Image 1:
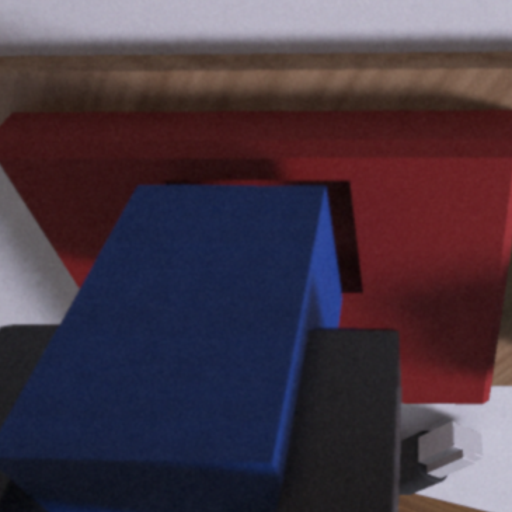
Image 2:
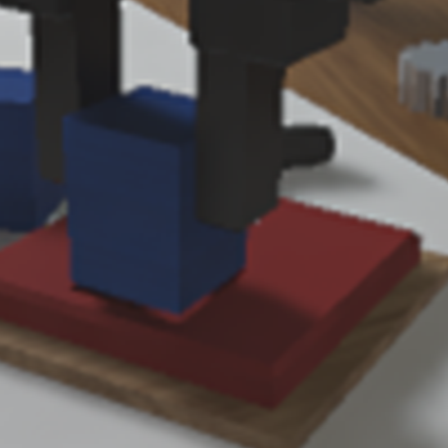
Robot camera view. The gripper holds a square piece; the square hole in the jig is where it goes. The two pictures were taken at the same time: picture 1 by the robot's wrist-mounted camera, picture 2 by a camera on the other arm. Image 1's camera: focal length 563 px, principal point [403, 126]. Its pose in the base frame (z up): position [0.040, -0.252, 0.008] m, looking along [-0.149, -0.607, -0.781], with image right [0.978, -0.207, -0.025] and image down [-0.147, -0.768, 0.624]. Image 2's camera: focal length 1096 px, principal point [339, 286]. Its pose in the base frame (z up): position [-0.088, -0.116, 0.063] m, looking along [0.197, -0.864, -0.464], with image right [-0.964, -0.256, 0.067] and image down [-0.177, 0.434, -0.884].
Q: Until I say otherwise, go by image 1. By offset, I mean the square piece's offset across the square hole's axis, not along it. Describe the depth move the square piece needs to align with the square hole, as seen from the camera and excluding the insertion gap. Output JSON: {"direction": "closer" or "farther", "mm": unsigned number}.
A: {"direction": "farther", "mm": 2}
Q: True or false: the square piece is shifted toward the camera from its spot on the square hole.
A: True
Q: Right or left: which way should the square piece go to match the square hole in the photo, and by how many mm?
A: Right, 3 mm
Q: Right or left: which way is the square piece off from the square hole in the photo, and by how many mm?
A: Left, 3 mm
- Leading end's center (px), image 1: [249, 246]
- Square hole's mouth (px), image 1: [272, 241]
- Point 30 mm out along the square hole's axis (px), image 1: [224, 424]
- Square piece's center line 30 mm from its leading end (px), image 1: [189, 443]
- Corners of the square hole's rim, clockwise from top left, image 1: [163, 180], [350, 180], [363, 293], [208, 292]
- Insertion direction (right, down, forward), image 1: [0.03, -0.62, 0.78]
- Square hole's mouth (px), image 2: [159, 279]
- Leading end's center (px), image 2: [160, 272]
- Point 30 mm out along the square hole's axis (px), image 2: [158, 155]
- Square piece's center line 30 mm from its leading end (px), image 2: [159, 145]
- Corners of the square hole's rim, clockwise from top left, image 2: [67, 288], [142, 241], [247, 270], [179, 323]
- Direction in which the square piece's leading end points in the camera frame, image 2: [-0.07, 0.88, 0.46]
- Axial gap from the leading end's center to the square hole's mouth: 4 mm
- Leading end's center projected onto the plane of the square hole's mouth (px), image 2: [161, 287]
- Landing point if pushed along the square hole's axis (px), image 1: [254, 229]
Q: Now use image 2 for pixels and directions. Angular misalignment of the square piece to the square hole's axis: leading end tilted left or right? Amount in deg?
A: 0 degrees
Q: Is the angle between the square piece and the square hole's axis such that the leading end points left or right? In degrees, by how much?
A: 0 degrees
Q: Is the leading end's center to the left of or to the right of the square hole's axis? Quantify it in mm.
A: 0 mm
